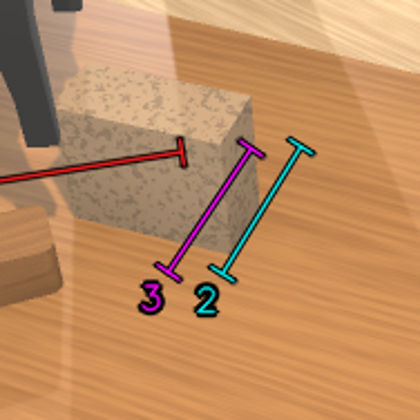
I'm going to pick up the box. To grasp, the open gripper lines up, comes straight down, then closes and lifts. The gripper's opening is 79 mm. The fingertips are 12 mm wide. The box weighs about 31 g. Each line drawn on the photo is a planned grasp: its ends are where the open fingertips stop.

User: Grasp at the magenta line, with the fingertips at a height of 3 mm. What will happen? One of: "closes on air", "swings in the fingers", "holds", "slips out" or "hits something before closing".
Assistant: holds
